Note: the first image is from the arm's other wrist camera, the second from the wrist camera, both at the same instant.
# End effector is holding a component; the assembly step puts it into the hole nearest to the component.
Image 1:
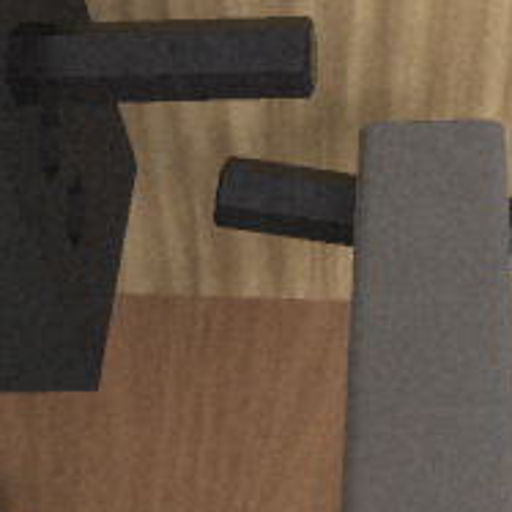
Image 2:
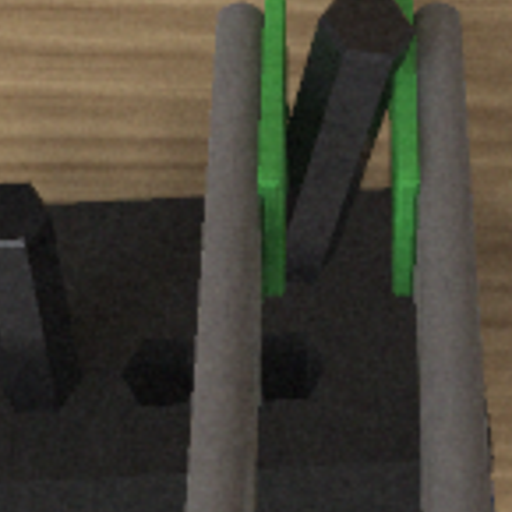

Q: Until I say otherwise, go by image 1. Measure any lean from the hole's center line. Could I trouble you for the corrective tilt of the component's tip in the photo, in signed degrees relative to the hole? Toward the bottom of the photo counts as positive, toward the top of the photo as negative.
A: +9.9°

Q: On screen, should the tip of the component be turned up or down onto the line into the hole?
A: down

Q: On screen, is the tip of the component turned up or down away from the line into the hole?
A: up

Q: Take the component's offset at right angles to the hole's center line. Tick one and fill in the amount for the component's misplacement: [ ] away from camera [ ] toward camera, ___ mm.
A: Away from camera, 2.4 mm

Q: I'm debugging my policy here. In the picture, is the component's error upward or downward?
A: Upward

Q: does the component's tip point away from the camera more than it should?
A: no

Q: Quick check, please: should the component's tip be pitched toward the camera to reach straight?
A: No
